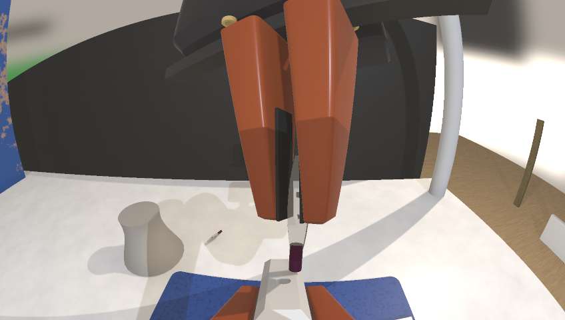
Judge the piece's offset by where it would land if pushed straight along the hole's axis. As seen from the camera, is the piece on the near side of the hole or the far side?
far
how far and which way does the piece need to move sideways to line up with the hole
3 mm left
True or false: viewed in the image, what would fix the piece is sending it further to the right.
False
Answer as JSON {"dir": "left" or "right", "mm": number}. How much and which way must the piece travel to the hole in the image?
{"dir": "left", "mm": 3}
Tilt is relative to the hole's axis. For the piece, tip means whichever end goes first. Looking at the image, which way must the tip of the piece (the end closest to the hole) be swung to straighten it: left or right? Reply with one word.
right
